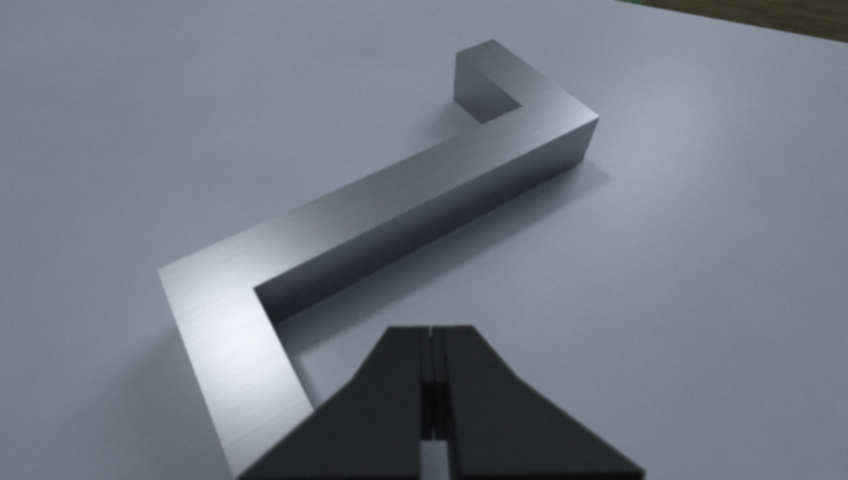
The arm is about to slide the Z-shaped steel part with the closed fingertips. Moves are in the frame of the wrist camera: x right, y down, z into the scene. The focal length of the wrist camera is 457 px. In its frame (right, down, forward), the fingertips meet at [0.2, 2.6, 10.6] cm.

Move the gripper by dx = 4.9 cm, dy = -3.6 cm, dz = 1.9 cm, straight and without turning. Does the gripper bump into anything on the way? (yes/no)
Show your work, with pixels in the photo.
Path of the gripper's tip: [430, 352] to [607, 204]
Height above the table: 1.7 cm to 2.3 cm
Nothing is in the way.
Answer: no

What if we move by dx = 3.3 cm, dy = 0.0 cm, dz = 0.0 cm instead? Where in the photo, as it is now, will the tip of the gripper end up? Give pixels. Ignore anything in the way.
[572, 352]
